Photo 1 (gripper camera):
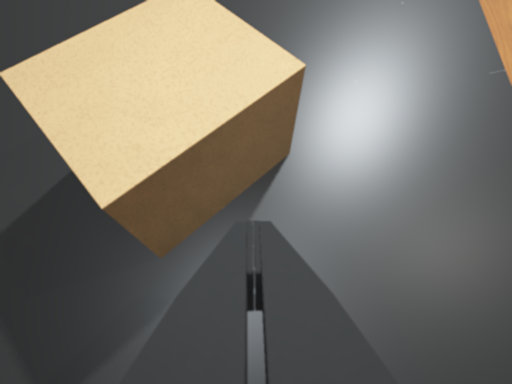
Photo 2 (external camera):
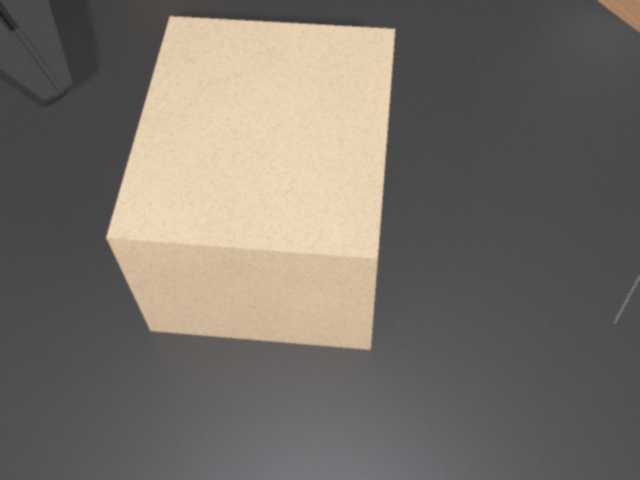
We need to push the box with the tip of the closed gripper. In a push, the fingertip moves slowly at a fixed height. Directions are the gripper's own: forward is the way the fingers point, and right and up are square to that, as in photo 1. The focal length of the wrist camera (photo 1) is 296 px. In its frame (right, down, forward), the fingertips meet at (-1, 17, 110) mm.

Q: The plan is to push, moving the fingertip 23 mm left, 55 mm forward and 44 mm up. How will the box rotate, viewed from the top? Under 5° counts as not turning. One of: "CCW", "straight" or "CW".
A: CCW
